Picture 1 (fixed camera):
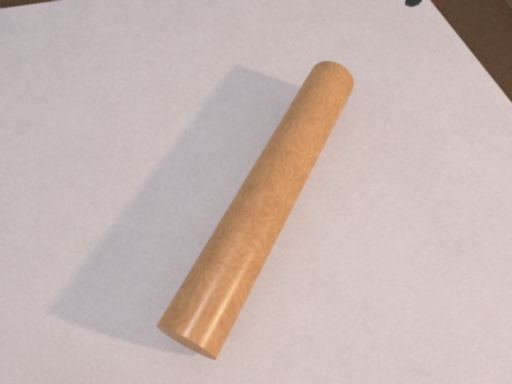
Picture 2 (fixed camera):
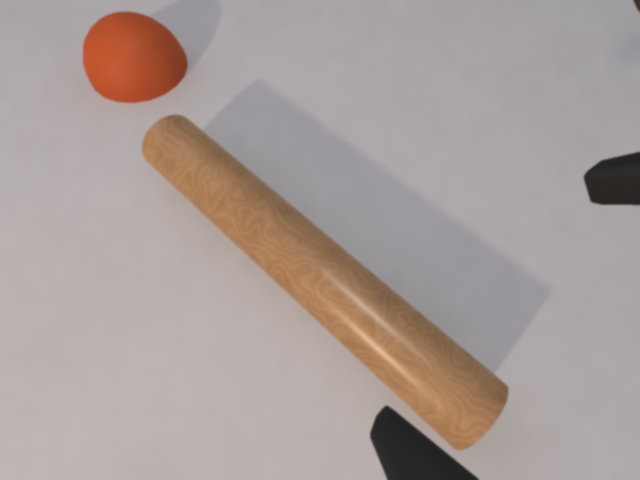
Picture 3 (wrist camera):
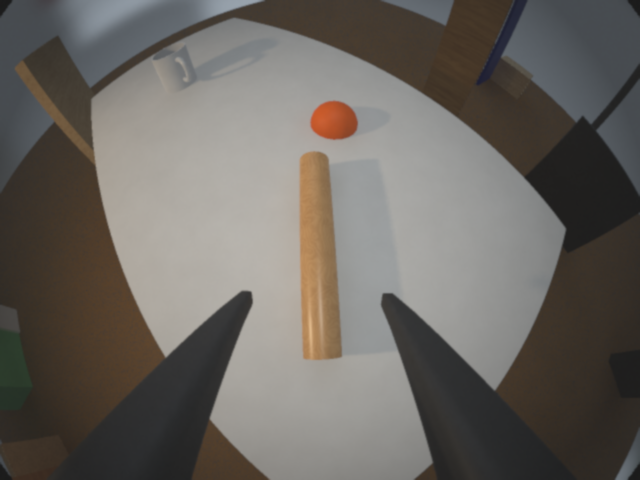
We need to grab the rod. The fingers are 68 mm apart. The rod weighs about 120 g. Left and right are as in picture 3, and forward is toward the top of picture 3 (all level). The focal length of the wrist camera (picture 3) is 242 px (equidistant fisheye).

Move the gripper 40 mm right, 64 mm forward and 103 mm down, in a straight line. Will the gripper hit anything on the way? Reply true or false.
true
